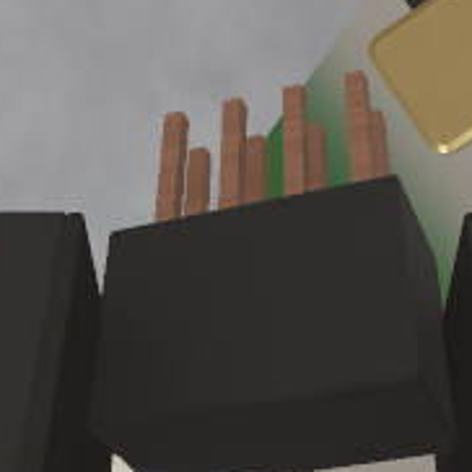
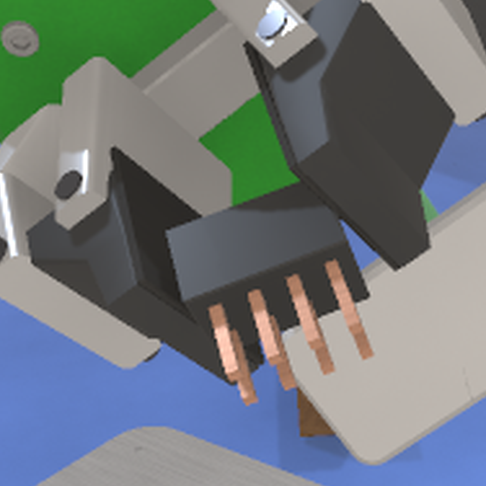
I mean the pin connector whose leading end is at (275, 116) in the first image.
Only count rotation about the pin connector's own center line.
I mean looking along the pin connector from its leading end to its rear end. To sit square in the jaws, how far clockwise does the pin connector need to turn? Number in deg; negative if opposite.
-19.3
